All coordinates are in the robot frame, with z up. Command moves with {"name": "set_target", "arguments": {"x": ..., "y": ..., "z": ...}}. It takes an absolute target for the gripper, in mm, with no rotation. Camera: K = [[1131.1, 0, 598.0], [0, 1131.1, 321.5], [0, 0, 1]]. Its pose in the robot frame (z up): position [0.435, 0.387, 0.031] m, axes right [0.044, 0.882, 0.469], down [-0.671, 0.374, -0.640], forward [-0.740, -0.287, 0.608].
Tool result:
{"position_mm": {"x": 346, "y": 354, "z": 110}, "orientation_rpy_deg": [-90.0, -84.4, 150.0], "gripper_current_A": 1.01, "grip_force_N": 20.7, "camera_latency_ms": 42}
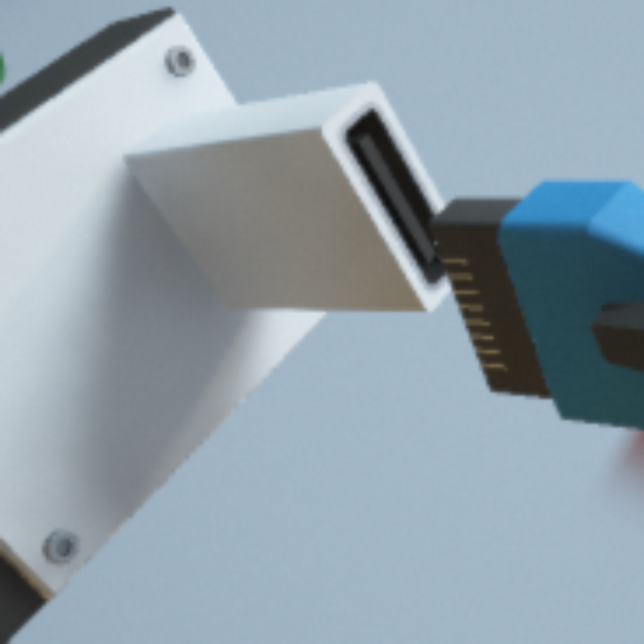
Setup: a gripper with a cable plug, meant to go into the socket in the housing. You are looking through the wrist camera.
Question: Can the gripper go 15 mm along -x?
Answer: {"name": "set_target", "arguments": {"x": 331, "y": 354, "z": 110}}

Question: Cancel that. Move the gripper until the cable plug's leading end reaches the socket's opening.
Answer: {"name": "set_target", "arguments": {"x": 343, "y": 334, "z": 123}}

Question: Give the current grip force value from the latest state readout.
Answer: 20.7 N
